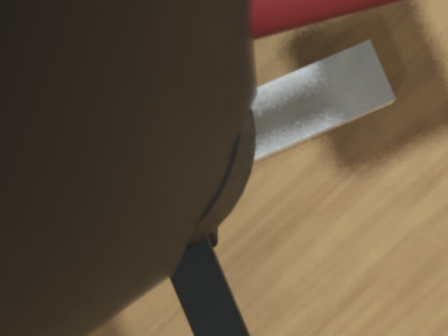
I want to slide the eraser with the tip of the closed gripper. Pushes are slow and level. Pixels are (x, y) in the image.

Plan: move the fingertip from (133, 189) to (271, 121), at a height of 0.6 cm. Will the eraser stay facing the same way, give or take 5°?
Yes
